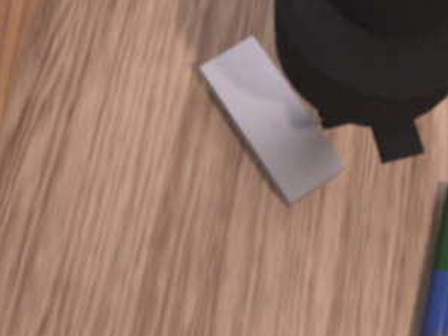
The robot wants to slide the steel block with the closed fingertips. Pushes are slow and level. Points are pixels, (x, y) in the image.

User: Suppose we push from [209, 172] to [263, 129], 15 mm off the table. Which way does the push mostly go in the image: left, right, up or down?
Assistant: right

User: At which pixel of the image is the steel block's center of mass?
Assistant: [271, 123]

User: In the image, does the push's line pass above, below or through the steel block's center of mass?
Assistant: Through it

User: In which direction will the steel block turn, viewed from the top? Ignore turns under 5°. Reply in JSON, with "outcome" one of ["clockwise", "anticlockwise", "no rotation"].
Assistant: {"outcome": "no rotation"}
